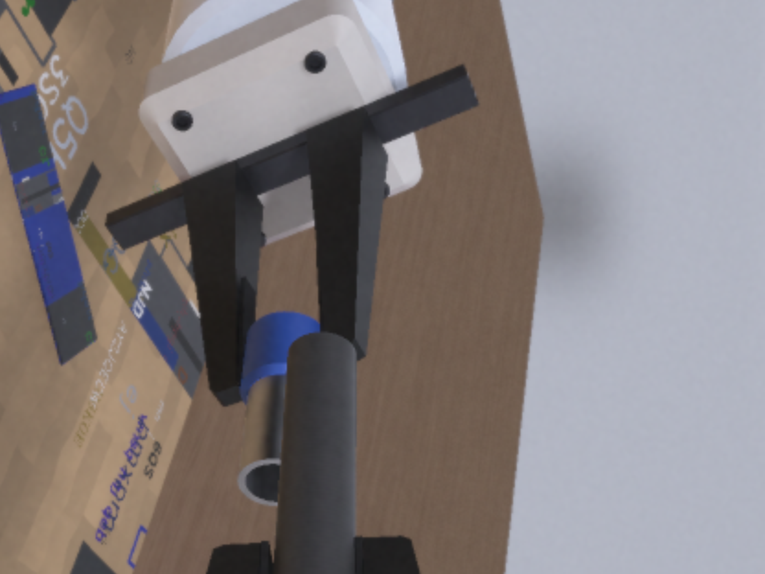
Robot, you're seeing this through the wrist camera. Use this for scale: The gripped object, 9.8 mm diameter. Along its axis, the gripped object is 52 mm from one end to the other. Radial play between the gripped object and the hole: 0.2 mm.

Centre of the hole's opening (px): (275, 483)
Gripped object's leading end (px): (321, 355)
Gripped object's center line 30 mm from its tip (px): (315, 539)
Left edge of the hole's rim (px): (245, 481)
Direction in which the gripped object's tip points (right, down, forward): [0.04, -0.71, 0.70]
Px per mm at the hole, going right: 6.0
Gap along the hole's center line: 2 mm
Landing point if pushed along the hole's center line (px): (322, 344)
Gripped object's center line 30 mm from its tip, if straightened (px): (313, 533)
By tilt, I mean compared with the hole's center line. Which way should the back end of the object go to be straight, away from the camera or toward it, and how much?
Toward the camera, 2 degrees.
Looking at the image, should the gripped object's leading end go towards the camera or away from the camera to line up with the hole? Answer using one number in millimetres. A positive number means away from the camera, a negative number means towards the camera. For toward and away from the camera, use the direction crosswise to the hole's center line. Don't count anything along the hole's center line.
33
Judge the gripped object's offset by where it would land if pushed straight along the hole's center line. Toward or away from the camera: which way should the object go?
Away from the camera
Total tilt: 3 deg
